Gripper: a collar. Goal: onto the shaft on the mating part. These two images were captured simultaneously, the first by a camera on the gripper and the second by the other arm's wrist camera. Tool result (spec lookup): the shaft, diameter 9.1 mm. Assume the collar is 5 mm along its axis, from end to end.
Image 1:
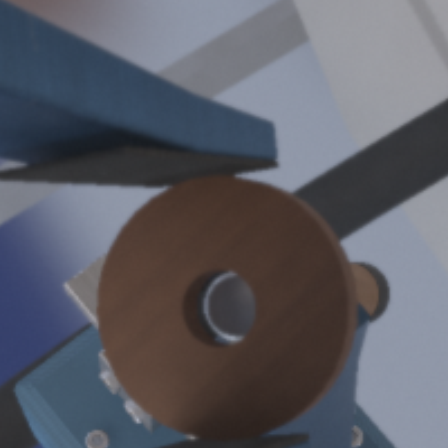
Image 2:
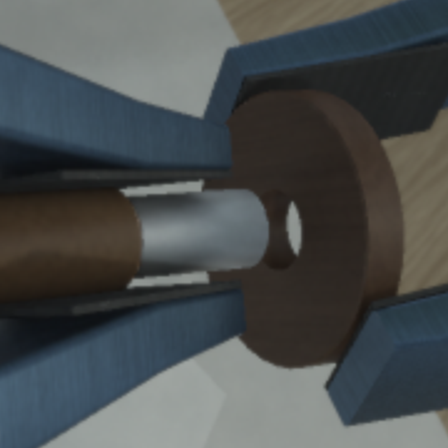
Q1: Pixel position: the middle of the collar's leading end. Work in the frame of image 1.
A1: (232, 306)
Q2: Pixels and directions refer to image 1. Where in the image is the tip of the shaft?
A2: (236, 306)
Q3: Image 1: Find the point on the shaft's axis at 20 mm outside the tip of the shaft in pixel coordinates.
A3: (183, 311)
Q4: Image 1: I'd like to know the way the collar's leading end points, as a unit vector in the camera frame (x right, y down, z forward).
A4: [0.31, -0.01, 0.95]
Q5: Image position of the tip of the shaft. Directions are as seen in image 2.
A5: (248, 227)
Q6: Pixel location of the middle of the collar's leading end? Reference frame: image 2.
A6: (275, 230)
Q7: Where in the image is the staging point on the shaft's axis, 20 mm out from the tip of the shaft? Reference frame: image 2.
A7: (380, 216)
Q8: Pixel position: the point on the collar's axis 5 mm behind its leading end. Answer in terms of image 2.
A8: (309, 227)
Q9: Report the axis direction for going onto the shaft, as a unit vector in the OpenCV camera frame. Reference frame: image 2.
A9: [-0.84, 0.05, -0.54]
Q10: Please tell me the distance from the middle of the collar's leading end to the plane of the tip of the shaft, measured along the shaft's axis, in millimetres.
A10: 4.4 mm
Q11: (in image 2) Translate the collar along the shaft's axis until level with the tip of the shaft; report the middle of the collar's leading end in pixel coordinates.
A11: (245, 232)
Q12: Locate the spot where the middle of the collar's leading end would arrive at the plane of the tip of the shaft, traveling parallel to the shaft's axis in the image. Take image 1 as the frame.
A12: (242, 305)
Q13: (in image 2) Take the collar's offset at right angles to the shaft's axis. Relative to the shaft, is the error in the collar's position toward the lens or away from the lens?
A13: Away from the lens
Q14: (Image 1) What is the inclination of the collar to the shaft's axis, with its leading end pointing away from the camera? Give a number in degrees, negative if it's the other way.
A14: 0
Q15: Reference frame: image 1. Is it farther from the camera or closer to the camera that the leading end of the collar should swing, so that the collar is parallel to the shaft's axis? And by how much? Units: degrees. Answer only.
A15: 0°
